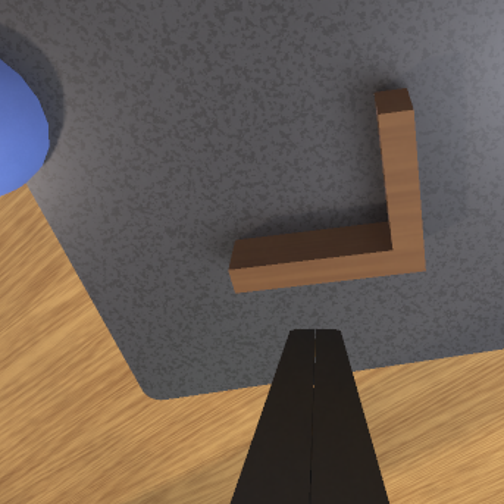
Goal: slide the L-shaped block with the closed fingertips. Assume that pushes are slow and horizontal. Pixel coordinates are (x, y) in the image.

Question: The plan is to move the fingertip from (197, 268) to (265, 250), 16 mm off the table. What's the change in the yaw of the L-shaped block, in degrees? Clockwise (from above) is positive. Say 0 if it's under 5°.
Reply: 0
